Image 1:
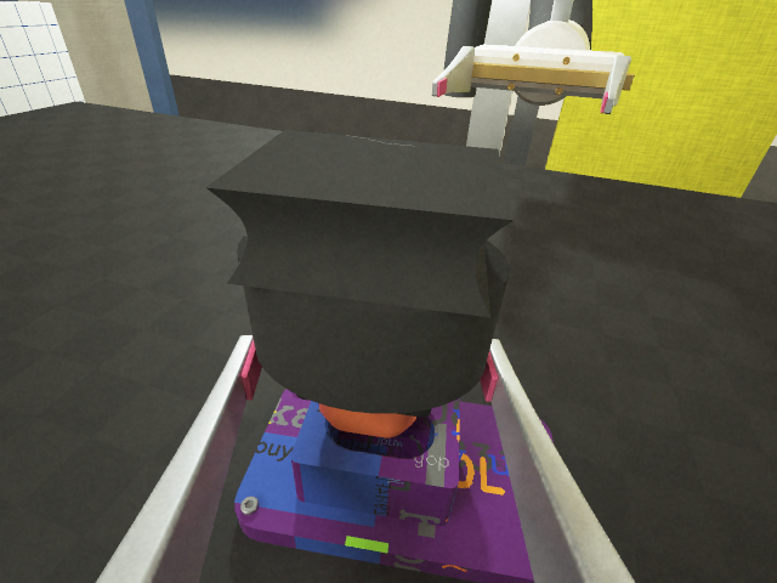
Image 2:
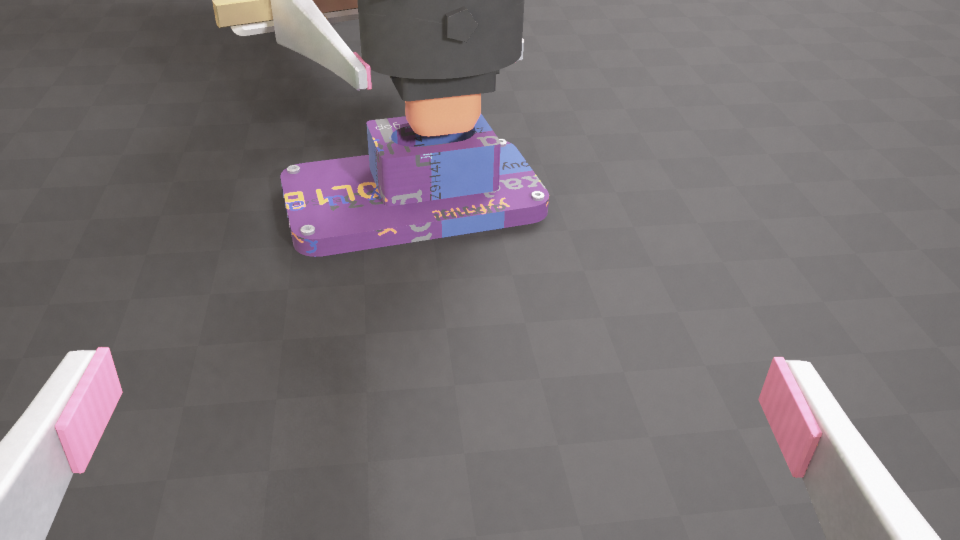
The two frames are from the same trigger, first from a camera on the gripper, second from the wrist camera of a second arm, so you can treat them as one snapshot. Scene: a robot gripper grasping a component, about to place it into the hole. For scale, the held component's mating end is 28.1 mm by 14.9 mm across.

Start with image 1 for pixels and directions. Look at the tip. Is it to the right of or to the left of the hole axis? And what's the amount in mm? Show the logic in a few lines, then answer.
Tip at (367, 416), hole at (381, 424)
Gap along the axis ≈ 2.0 mm
Pushed straight in, it lands at (367, 420)
Its miss has a component of 14.0 px left
Scale that way ≈ 3.44 px/mm
Offset = 14.0 / 3.44 = 4.1 mm
Answer: 4.1 mm left
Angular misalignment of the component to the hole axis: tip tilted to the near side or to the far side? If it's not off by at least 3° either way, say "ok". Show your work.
Tip at (367, 416)
50 mm back along its center line: (371, 270)
If it were straight, that would be at (371, 270)
The difference has a component of 0.0 px to the near side
At about 2.47 px/mm, that's 0.0 / 2.47 = 0.0 mm
Its tail end leans asin(0.0 / 50) = 0° that way
Answer: ok
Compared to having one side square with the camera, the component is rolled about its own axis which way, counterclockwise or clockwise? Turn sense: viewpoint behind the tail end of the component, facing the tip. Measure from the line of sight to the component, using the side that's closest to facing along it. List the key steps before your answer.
Across its tip, its midline runs from (329, 410) to (407, 422)
Square to the camera, that would run from (328, 415) to (407, 416)
So it's rolled about 10° clockwise
Answer: clockwise
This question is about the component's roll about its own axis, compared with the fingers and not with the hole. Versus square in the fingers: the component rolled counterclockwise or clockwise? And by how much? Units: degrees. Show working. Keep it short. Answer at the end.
Across its tip, its midline runs from (329, 410) to (407, 422)
Square in the fingers, that would run from (328, 416) to (407, 416)
So it's rolled about 10° clockwise
Answer: 10° clockwise
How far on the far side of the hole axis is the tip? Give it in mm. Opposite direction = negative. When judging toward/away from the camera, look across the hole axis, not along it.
1.2
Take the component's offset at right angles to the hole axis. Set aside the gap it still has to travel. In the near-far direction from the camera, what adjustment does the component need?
Move it nearer the camera.
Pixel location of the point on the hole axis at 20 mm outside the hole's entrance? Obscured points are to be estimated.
(384, 376)
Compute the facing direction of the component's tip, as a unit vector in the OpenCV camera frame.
[-0.05, 0.81, 0.58]
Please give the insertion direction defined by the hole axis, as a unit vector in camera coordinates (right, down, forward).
[-0.05, 0.81, 0.58]
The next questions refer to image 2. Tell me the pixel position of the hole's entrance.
(432, 132)
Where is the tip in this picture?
(443, 126)
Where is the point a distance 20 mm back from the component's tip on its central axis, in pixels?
(443, 76)
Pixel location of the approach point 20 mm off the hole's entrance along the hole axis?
(431, 81)
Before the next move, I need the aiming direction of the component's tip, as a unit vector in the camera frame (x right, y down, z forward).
[-0.02, 0.80, 0.60]
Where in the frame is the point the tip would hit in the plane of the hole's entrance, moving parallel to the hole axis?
(443, 131)
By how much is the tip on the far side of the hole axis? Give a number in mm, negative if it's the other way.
0.4
